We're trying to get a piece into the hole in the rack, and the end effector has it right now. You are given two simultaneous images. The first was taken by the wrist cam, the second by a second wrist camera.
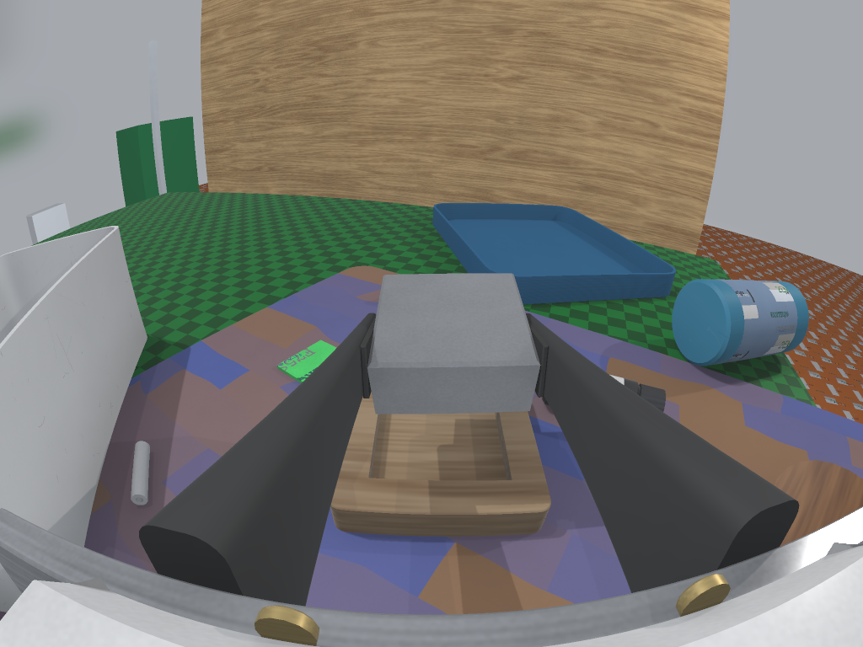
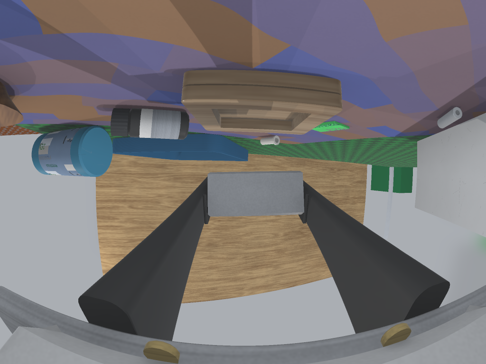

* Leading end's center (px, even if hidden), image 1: (450, 362)
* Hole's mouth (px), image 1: (439, 430)
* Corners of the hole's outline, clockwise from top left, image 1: (381, 388), (495, 391), (512, 480), (368, 477)
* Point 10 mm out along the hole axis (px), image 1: (441, 410)
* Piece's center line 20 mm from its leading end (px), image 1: (451, 312)
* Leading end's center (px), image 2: (253, 177)
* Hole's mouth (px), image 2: (258, 121)
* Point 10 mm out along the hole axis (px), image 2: (258, 138)
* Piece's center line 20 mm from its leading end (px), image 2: (254, 213)
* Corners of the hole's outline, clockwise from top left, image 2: (211, 108), (311, 113), (291, 130), (220, 127)
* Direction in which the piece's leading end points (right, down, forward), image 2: [-0.02, -0.99, 0.11]
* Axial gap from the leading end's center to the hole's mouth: 32.1 mm
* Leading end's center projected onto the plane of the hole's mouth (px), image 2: (255, 120)
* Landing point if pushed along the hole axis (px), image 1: (445, 432)
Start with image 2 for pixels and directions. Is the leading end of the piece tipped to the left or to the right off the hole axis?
Left
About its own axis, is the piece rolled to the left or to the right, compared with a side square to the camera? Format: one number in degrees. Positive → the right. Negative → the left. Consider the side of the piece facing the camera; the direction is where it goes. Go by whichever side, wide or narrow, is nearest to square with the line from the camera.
+3
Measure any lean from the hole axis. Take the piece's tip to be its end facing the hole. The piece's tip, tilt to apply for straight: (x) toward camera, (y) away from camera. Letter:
x
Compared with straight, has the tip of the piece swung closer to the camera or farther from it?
farther
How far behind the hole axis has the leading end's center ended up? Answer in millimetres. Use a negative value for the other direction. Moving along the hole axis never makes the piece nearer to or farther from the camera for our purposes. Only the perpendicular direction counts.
-1.1
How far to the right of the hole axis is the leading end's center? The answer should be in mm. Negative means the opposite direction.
-2.0
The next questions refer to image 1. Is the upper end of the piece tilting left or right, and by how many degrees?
Left, 2 degrees
